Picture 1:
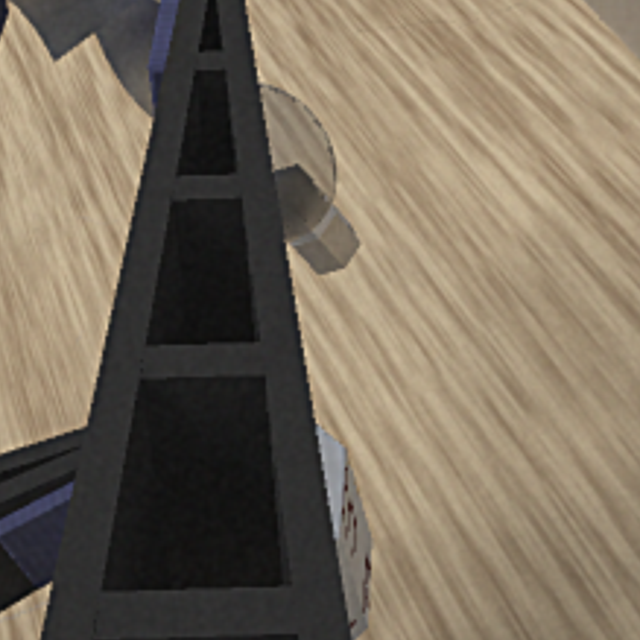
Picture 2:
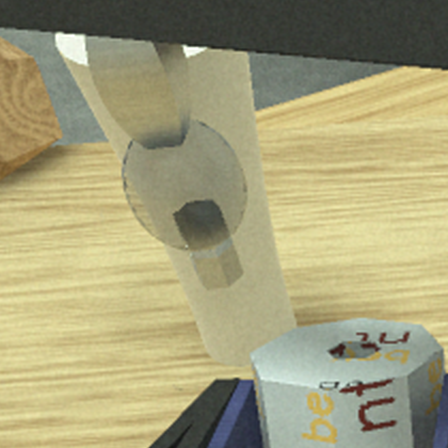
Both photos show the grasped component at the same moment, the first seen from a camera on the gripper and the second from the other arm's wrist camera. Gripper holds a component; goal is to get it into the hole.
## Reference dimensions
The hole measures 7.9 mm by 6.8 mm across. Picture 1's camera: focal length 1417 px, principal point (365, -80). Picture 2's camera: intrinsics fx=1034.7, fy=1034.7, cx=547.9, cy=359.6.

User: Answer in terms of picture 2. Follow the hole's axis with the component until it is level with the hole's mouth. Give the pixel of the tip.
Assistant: (225, 305)
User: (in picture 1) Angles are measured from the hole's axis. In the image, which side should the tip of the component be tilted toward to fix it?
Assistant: Left
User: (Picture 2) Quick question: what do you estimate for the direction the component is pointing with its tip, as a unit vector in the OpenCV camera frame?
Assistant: [0.10, 0.74, 0.67]
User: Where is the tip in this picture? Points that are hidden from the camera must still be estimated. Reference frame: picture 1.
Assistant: (336, 251)
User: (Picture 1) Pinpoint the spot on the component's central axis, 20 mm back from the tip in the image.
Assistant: (243, 145)
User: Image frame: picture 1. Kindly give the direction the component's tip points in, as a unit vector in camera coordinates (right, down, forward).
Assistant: [0.51, 0.71, 0.49]
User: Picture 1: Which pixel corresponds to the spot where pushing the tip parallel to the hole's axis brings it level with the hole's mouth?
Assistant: (343, 279)
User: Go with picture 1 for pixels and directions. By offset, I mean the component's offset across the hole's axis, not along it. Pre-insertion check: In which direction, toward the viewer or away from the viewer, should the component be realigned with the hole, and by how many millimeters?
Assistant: Toward the viewer, 25.3 mm
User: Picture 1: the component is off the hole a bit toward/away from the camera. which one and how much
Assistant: away, 25.3 mm
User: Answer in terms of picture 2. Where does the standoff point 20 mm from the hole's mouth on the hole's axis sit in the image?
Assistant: (339, 209)
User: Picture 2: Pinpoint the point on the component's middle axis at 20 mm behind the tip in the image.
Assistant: (179, 166)
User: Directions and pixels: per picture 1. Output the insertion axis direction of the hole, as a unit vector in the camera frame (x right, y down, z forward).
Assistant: [0.18, 0.84, 0.52]
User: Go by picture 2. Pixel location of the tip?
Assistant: (221, 276)
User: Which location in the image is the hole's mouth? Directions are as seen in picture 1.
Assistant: (226, 507)
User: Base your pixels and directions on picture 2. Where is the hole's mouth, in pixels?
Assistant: (354, 349)
